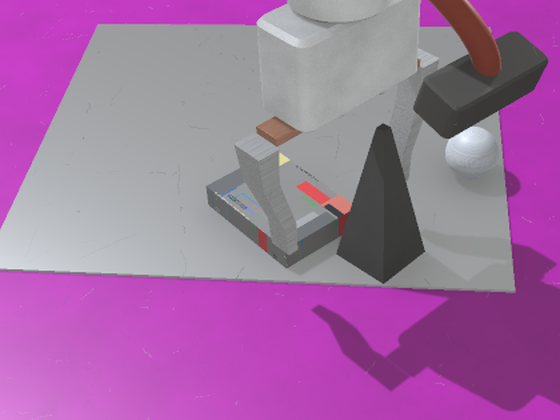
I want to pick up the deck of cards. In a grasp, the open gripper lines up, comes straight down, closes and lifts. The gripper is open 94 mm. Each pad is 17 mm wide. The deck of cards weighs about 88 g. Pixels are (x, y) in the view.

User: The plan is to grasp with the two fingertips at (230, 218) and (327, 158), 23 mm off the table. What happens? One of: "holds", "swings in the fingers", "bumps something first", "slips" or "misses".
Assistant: misses
